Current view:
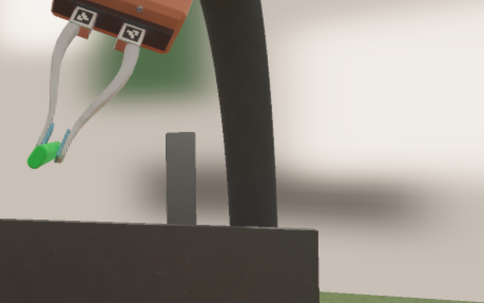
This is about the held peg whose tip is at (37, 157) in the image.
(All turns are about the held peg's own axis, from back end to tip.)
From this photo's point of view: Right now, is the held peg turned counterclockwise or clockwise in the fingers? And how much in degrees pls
clockwise, 12 degrees

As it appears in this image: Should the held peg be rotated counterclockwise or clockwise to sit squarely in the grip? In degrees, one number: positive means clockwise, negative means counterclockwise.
-12

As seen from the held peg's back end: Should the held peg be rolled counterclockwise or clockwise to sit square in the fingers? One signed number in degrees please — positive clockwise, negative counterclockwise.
12
